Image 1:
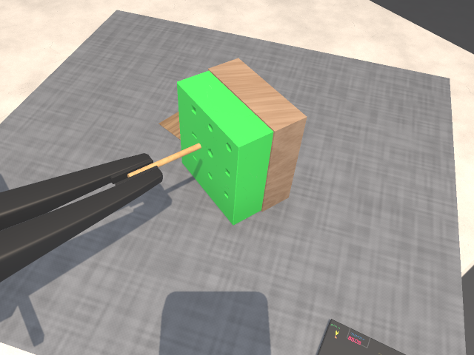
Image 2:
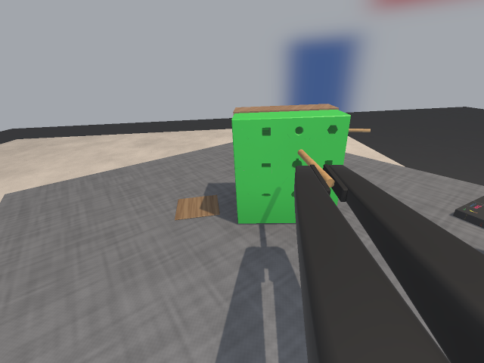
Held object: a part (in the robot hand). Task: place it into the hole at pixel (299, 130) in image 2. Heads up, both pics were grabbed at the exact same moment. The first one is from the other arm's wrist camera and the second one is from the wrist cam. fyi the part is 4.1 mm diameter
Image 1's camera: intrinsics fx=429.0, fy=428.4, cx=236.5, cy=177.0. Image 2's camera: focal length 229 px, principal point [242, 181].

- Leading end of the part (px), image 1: [199, 145]
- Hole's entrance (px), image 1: [210, 127]
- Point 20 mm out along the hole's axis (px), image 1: [184, 138]
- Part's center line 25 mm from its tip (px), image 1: [168, 159]
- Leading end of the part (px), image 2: [300, 152]
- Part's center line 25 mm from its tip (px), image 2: [311, 163]
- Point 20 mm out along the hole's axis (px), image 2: [305, 138]
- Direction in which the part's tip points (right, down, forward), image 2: [-0.01, -0.37, 0.93]
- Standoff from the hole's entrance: 8.9 mm
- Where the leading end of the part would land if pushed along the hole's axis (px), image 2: [298, 148]
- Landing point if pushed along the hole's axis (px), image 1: [210, 141]
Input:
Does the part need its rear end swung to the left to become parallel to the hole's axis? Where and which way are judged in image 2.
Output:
Yes
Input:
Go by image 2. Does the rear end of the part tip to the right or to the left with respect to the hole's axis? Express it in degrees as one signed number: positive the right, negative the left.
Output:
+3
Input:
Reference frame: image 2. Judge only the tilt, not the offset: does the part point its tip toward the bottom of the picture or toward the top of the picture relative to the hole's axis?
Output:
Down
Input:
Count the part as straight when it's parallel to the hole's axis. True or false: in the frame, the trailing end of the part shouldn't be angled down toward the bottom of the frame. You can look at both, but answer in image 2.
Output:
False
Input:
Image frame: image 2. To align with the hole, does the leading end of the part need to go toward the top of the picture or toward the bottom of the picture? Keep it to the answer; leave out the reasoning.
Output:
Up
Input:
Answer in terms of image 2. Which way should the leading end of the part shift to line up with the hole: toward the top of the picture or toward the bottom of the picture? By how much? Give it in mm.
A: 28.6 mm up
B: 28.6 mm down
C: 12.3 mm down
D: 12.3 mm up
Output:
D
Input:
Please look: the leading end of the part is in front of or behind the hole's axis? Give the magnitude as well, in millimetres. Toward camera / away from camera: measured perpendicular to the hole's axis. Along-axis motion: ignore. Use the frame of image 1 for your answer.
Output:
9.0 mm behind
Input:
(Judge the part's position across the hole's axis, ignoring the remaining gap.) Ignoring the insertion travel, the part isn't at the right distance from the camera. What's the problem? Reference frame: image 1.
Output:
It's too far from the camera.
